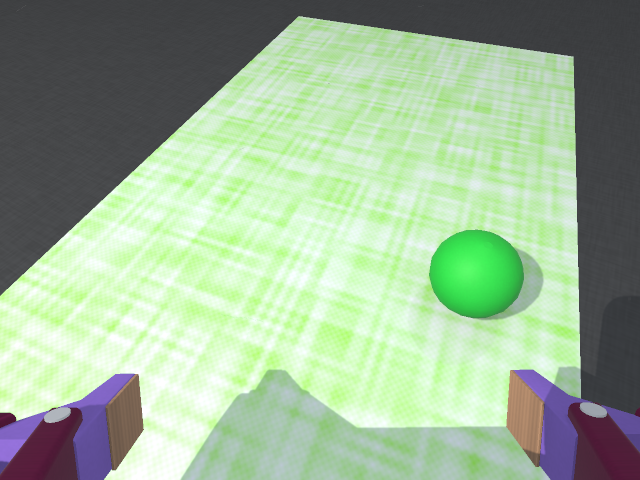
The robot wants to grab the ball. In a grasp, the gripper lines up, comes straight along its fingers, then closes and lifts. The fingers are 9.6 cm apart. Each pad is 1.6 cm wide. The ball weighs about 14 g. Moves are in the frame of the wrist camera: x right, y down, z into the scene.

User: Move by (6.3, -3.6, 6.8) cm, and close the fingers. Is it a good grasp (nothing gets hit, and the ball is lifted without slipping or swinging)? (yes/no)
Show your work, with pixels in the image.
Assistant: Open fingertips: (357, 254) and (581, 251)
Their height above the table: 1.4 cm
Way in: clear.
The fingers overlap it by 3.0 cm from their tips.
Width at the pads: 3.4 cm
Once gripped, the pads press on it head-on.
Weight: about 14 g
Center of mass: (474, 273)
The pads can hold that.
Answer: yes

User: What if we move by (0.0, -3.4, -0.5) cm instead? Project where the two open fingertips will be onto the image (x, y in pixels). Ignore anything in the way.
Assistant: (131, 275) and (518, 270)

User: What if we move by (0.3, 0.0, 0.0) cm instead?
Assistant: (151, 402) and (518, 398)

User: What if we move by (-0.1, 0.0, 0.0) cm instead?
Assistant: (137, 402) and (503, 398)
